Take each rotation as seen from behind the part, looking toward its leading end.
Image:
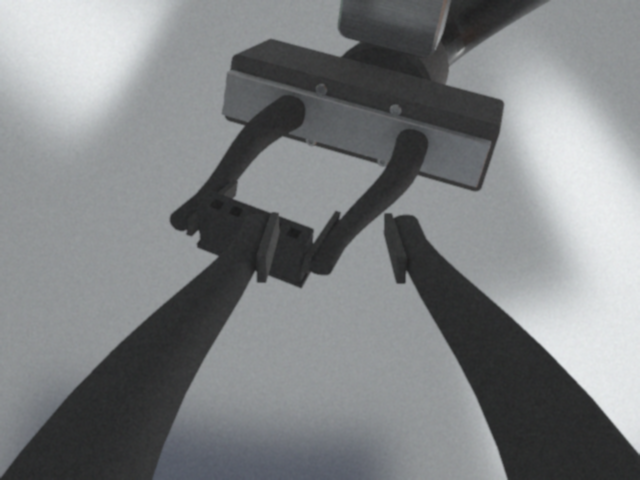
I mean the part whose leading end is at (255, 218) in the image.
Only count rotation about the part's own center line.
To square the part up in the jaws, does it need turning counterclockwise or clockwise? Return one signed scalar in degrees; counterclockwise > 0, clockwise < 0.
-4
